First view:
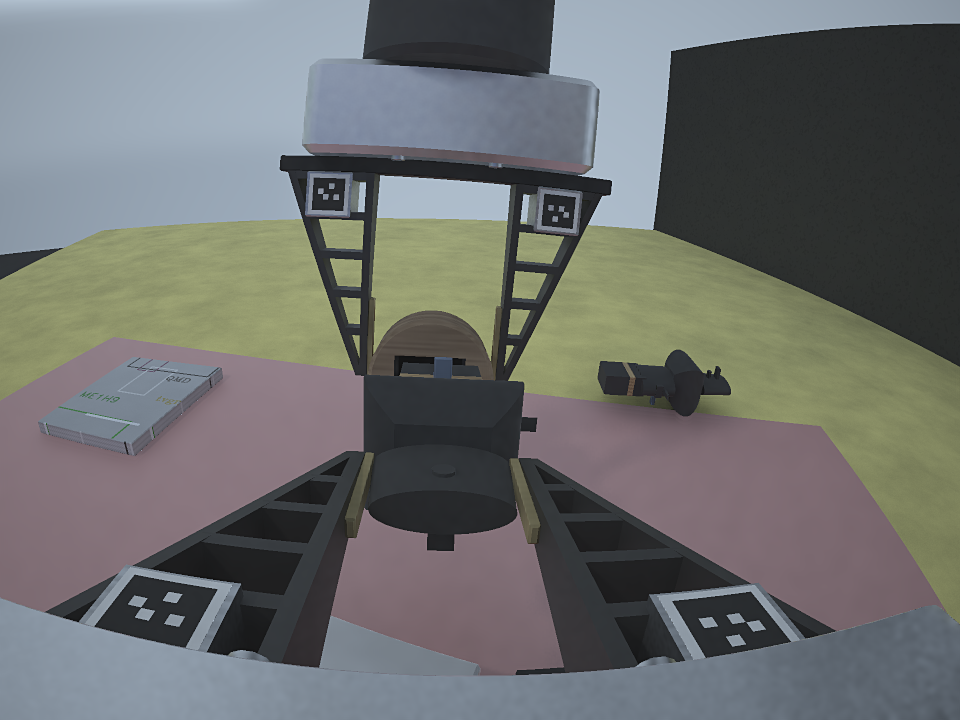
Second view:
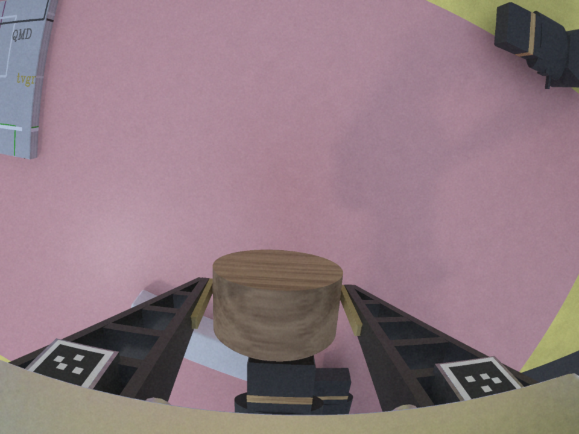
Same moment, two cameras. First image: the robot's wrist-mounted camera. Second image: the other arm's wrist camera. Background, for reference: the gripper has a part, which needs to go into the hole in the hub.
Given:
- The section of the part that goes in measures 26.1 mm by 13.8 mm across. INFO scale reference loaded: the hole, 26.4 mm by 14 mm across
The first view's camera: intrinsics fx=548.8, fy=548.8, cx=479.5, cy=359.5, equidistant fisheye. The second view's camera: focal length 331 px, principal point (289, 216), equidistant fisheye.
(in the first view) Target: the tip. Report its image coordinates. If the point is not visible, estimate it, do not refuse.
(439, 382)
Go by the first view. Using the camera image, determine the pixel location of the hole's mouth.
(429, 375)
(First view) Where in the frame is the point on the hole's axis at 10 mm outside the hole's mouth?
(428, 382)
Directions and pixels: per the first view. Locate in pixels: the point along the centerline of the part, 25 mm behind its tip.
(440, 403)
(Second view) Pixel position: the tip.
(281, 354)
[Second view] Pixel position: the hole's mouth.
(272, 333)
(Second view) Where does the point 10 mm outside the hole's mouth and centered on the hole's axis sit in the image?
(271, 355)
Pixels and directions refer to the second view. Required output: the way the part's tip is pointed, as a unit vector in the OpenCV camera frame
[0.06, -0.99, -0.16]
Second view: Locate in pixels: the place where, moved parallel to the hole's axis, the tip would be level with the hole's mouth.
(283, 334)
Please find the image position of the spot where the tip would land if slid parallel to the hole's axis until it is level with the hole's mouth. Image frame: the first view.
(439, 375)
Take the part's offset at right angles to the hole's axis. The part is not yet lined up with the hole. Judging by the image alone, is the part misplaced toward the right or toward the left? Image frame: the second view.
Toward the right
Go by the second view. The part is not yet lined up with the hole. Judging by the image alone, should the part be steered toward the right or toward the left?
Toward the left
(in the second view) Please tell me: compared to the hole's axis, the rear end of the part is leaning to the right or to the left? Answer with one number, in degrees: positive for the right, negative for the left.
0.3
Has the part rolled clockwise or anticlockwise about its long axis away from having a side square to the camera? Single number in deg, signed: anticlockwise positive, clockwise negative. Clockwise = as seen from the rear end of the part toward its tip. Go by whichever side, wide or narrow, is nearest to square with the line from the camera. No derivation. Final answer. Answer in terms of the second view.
-1.6
